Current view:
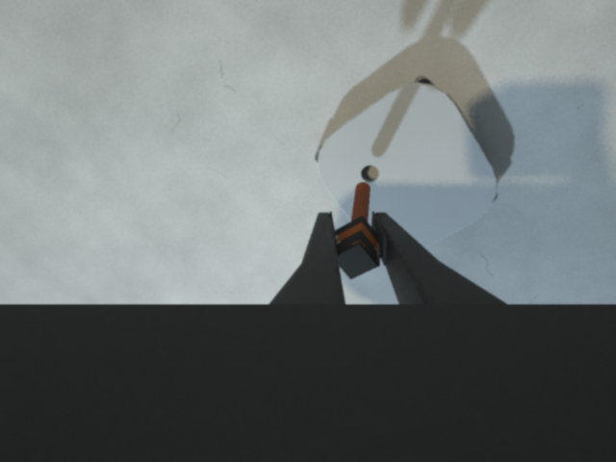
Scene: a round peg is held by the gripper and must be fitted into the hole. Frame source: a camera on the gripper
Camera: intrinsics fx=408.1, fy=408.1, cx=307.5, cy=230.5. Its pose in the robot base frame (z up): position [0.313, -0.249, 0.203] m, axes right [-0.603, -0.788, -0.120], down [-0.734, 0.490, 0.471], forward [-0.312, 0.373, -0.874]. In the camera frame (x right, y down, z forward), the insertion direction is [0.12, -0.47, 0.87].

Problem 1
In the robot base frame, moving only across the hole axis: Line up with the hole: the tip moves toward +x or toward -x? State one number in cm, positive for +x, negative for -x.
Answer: +0.06
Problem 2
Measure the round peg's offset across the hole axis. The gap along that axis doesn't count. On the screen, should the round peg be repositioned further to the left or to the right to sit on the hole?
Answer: It should be repositioned further to the right.
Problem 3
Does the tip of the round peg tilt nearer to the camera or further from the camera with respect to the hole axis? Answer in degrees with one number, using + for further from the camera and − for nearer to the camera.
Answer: -6
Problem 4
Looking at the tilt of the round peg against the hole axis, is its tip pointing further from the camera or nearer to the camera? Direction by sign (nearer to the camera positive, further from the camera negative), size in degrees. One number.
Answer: +6
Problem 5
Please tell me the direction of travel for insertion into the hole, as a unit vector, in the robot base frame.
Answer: [0.00, 0.00, -1.00]
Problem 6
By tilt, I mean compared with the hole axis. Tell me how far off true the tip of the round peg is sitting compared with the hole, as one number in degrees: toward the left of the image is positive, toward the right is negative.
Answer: -3°
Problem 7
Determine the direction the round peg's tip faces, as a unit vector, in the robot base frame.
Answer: [0.06, -0.10, -0.99]
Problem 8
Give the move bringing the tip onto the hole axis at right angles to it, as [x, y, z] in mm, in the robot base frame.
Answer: [0.6, -3.4, 0.0]
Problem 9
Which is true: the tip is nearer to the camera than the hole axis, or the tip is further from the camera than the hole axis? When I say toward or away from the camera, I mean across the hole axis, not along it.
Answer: further
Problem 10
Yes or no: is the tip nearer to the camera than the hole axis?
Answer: no
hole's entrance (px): (369, 173)
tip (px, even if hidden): (363, 187)
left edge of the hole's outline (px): (360, 174)
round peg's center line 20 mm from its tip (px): (359, 217)
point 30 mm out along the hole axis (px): (370, 207)
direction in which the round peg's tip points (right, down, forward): [0.16, -0.56, 0.81]
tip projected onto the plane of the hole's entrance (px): (363, 180)
